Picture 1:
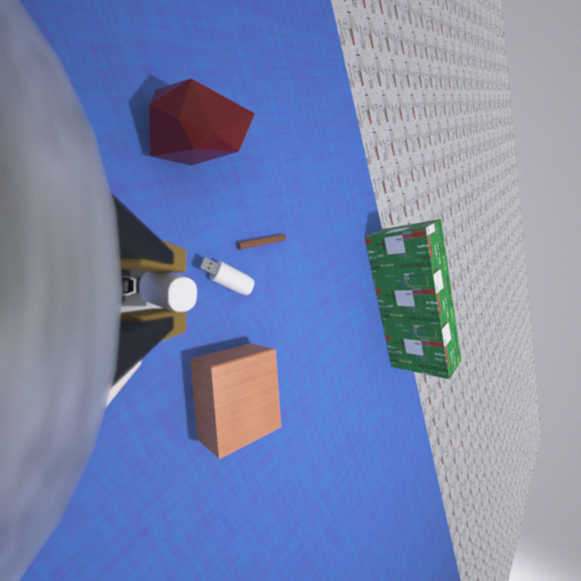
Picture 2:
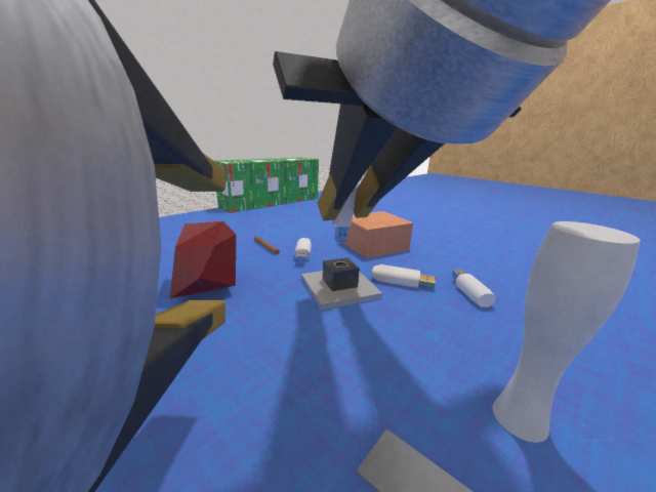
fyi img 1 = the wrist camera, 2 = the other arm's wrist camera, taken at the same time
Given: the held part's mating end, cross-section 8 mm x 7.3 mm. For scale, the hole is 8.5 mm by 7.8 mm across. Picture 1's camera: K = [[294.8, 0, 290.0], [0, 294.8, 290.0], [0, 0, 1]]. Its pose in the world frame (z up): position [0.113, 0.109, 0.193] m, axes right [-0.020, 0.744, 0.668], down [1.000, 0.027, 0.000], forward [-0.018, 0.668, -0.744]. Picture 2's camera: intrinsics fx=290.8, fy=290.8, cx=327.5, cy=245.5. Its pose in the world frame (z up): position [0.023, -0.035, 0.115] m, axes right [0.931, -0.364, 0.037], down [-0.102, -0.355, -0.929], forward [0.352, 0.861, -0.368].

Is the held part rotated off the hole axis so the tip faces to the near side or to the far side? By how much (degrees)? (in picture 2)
6° to the near side

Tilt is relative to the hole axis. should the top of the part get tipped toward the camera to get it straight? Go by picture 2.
yes

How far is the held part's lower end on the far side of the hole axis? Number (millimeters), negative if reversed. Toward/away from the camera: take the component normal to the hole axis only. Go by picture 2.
3.4

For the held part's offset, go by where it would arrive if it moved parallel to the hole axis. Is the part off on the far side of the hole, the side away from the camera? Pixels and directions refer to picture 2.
Yes

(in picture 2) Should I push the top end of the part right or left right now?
Left

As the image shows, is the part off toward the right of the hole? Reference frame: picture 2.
No

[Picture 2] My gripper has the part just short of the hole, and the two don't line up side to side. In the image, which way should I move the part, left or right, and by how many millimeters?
Right, 2.1 mm

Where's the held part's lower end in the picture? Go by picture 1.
(144, 284)

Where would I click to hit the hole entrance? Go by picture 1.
(125, 285)

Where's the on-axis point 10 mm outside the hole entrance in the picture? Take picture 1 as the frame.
(130, 285)

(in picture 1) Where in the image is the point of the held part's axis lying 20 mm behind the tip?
(160, 288)

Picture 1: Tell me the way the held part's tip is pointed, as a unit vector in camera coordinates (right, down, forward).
[-0.70, -0.11, 0.70]

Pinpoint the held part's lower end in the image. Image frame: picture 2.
(339, 240)

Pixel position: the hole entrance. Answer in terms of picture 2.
(340, 264)

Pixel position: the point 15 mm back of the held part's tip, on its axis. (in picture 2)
(342, 220)

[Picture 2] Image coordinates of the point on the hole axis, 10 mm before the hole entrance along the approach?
(341, 252)

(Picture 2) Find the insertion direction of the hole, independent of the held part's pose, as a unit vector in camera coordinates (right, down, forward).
[-0.04, 0.93, 0.37]

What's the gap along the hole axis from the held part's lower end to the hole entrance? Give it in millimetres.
18.2 mm

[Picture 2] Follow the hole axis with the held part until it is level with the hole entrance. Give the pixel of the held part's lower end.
(338, 262)

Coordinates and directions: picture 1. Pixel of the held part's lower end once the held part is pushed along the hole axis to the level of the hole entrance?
(134, 285)

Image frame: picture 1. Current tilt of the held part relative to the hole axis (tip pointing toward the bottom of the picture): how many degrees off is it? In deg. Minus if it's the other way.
-6

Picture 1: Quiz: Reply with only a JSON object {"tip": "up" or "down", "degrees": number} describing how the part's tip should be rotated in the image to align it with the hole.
{"tip": "down", "degrees": 6}
